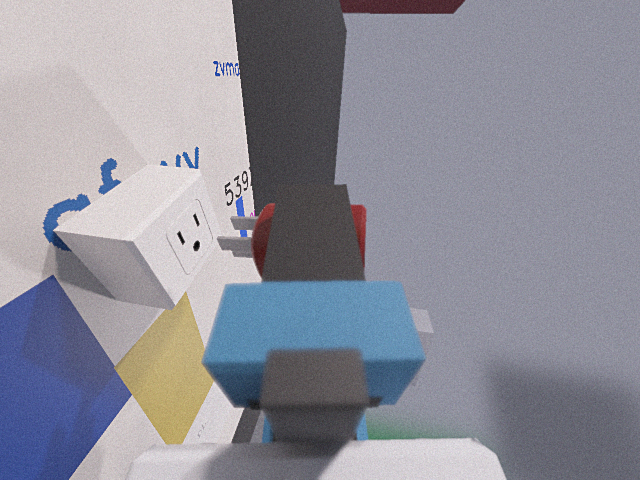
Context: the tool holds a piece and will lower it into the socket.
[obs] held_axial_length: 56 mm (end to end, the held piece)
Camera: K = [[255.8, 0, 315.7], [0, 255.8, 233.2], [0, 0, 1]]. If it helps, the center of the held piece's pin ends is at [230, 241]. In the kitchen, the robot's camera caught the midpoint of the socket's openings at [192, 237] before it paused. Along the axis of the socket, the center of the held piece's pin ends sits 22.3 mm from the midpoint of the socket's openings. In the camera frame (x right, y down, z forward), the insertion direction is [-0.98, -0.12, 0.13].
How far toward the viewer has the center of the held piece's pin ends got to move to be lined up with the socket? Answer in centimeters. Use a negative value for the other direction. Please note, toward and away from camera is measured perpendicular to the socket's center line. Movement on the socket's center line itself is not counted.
-0.78
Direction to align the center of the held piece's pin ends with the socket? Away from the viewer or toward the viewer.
away
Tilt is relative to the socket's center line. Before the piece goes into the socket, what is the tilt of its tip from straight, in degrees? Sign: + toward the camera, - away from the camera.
-4°
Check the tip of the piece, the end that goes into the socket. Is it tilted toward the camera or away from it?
Away from it
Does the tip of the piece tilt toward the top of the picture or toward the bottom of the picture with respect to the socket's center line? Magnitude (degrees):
5 degrees down
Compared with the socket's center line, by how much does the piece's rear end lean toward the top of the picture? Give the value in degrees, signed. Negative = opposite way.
5
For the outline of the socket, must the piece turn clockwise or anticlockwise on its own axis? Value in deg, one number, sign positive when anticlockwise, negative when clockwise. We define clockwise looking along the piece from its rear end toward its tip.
0
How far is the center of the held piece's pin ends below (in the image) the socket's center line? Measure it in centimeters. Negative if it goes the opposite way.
-0.01
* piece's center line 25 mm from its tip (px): [286, 244]
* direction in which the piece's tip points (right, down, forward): [-0.98, -0.03, 0.19]
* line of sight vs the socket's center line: 57 degrees
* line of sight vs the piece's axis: 60 degrees
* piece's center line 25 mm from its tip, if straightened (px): [287, 249]
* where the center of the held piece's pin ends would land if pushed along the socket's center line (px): [182, 235]
